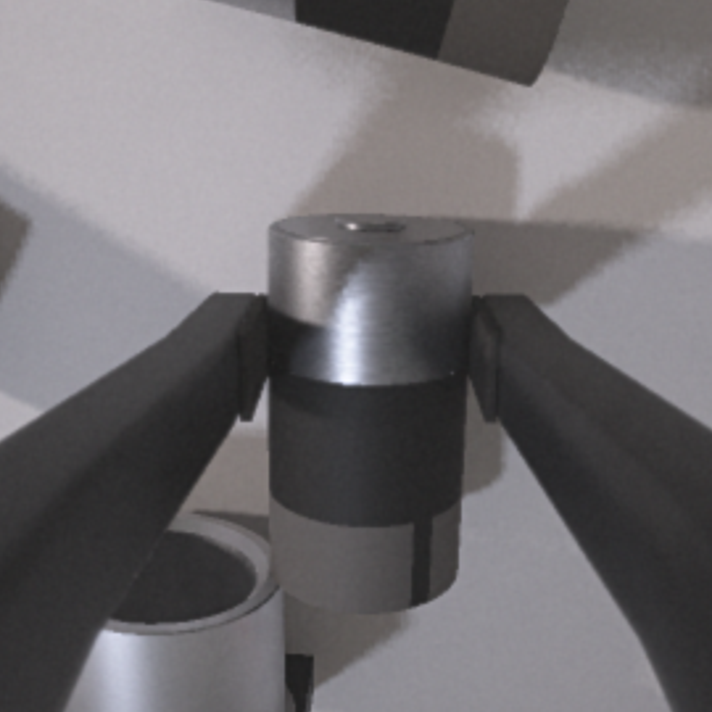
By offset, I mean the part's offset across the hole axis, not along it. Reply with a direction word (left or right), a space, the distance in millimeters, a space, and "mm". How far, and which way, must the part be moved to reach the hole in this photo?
left 36.6 mm
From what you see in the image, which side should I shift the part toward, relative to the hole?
The left
